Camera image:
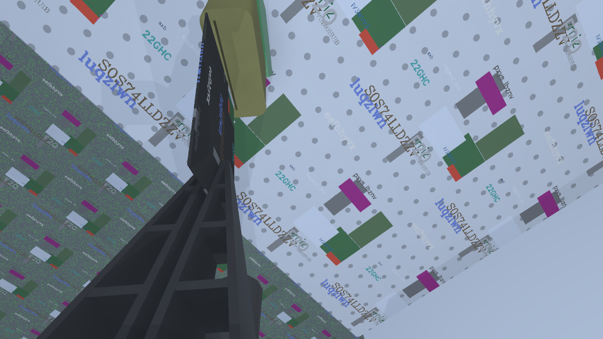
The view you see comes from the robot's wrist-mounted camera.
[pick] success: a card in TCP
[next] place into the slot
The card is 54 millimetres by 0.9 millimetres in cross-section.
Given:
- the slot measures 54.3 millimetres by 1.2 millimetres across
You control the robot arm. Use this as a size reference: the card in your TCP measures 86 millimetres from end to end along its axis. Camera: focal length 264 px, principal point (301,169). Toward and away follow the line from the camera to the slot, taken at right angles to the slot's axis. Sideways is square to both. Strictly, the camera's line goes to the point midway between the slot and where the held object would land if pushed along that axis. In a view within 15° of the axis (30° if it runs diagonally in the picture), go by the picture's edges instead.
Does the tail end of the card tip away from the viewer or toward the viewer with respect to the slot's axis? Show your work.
If it were straight, the card would be seen about 27° from end-on
It's seen about 34° from end-on
Its tail end leans 34 - 27 = 7° away from the viewer, so its leading end points toward the viewer
Final answer: away

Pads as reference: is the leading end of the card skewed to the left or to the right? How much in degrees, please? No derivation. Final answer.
left, 5°

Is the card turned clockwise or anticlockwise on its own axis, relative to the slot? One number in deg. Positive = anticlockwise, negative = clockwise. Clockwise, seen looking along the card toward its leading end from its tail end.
0

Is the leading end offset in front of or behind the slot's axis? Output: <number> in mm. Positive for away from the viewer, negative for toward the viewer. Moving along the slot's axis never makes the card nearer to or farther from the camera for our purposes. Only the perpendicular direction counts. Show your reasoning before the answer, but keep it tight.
Leading end at (221,65), slot at (226,71)
Gap along the axis ≈ 10.1 mm
Pushed straight in, it lands at (223,57)
Its miss has a component of 12.3 px toward the viewer
Scale that way ≈ 1.63 px/mm
Offset = 12.3 / 1.63 = 7.5 mm
Final answer: -7.5

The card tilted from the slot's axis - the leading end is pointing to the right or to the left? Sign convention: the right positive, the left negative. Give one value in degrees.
-6

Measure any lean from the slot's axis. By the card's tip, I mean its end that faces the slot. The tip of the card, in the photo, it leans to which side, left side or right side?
left

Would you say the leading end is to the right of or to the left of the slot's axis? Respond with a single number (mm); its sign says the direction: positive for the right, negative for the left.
-3.3

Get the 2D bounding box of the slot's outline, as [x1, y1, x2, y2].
[213, 22, 237, 108]

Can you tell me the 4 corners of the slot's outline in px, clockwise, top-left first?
(213,22), (215,22), (237,108), (235,108)

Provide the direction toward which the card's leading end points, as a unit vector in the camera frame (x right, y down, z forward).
[-0.15, -0.82, 0.56]

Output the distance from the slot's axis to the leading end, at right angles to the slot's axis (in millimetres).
8.2 mm

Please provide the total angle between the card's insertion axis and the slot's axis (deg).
9°
